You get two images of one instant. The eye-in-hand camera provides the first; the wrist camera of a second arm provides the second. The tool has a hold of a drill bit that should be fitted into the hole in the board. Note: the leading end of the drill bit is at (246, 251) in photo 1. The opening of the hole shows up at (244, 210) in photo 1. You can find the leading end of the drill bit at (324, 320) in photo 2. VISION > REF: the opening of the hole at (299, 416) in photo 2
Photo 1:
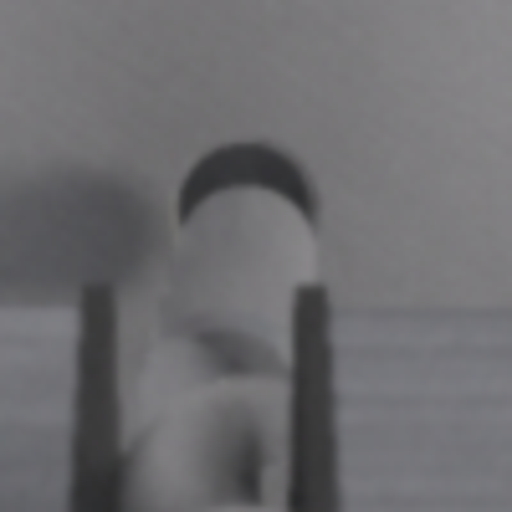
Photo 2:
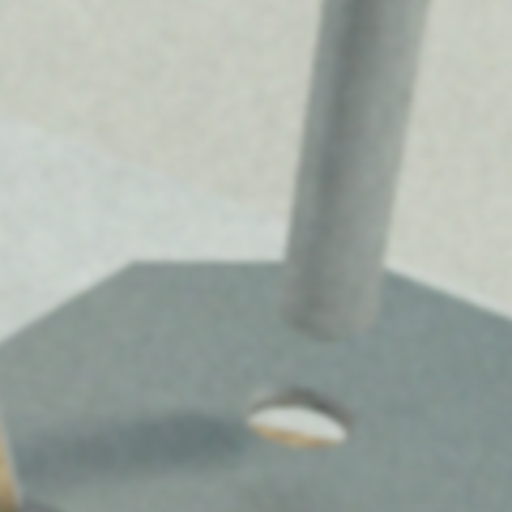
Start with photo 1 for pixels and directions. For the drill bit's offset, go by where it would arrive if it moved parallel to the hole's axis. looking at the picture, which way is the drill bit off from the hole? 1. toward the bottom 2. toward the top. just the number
1
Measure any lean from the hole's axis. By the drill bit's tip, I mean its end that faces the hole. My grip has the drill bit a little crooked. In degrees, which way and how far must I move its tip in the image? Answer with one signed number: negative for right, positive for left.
2°
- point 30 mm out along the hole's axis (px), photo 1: (252, 294)
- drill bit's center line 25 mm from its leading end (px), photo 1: (235, 330)
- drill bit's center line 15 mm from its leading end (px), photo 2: (348, 167)
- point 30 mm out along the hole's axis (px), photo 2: (360, 113)
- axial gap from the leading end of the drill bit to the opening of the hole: 0.011 m
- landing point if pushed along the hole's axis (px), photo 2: (303, 422)
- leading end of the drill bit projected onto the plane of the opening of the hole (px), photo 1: (244, 224)
